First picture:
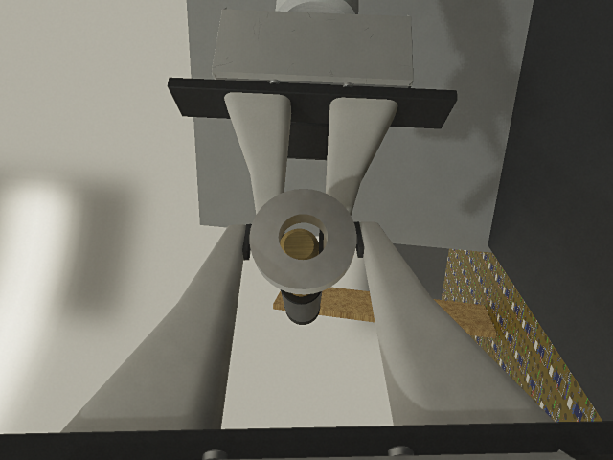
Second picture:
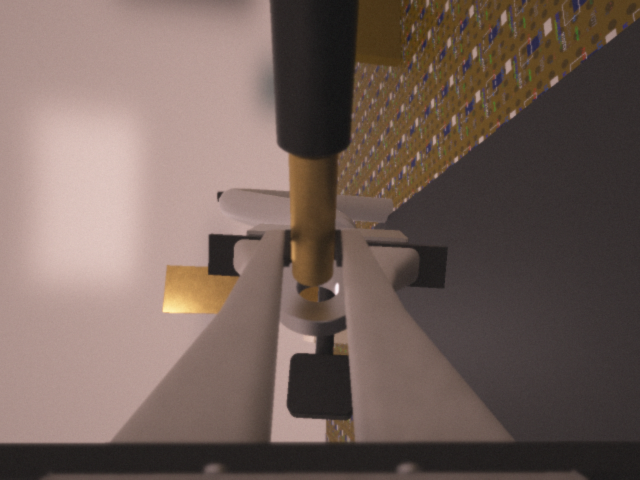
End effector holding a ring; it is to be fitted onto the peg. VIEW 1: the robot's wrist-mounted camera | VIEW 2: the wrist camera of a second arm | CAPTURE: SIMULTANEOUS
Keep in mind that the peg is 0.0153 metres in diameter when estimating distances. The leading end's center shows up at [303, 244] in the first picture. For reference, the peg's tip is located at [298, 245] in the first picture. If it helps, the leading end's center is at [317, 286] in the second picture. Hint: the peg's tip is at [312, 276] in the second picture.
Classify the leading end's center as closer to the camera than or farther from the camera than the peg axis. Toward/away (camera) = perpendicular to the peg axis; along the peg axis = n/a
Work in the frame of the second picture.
farther
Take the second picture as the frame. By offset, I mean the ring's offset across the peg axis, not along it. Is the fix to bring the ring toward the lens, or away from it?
Toward the lens, 2.3 mm.
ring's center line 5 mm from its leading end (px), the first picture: [303, 239]
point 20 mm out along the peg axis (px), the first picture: [297, 224]
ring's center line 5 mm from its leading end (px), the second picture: [317, 295]
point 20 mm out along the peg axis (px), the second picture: [312, 313]
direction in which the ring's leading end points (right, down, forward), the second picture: [0.01, -0.80, -0.60]
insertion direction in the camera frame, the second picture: [0.01, -0.81, -0.59]
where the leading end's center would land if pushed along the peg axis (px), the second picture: [317, 272]
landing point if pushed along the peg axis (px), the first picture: [303, 251]
